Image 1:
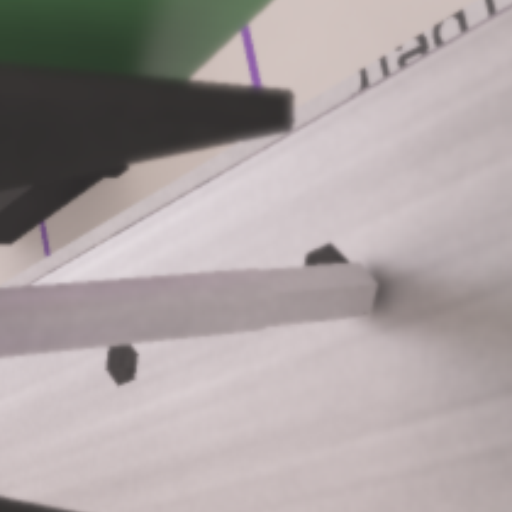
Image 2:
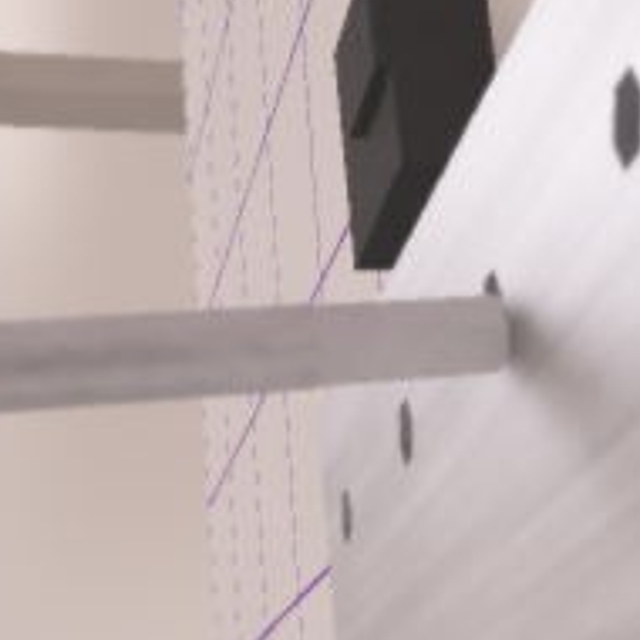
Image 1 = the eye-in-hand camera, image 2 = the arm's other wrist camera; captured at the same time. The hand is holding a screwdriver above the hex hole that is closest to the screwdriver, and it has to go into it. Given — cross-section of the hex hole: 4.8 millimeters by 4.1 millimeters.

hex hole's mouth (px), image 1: (325, 273)
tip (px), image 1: (354, 290)
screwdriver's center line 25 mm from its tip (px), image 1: (84, 315)
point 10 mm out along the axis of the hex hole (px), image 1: (224, 273)
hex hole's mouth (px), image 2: (492, 310)
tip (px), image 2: (502, 334)
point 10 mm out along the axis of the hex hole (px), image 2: (304, 310)
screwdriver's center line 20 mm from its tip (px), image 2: (100, 360)
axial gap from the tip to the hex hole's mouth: 0.3 mm
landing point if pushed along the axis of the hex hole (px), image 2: (506, 333)
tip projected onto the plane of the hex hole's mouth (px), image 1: (357, 290)

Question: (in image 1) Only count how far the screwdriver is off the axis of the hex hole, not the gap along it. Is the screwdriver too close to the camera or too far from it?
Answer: Too close

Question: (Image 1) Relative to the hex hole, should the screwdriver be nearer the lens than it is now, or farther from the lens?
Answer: Farther

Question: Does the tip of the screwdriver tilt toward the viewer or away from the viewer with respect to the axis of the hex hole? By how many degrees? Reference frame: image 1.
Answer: away, 1.0°

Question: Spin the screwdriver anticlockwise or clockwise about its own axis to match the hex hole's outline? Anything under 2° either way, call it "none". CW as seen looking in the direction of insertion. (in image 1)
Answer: anticlockwise

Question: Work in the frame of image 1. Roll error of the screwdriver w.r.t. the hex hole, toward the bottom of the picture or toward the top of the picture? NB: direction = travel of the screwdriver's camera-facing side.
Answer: down

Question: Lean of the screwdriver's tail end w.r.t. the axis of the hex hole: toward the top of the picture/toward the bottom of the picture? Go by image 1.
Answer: down

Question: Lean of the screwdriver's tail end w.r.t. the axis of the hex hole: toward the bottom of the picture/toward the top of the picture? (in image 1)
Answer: down

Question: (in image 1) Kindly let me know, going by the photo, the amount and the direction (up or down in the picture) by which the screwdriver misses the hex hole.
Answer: Down, 1.3 mm

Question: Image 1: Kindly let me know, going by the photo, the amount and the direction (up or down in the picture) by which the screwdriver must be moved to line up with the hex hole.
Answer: Up, 1.3 mm

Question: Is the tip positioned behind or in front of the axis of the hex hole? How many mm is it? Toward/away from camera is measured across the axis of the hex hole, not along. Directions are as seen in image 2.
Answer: in front, 2.9 mm

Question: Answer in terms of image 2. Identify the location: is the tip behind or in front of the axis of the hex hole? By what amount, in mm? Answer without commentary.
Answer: in front, 2.9 mm

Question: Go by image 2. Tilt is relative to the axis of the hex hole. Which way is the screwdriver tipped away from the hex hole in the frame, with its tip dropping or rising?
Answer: rising

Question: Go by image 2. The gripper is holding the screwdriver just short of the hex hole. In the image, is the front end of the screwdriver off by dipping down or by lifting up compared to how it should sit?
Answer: up
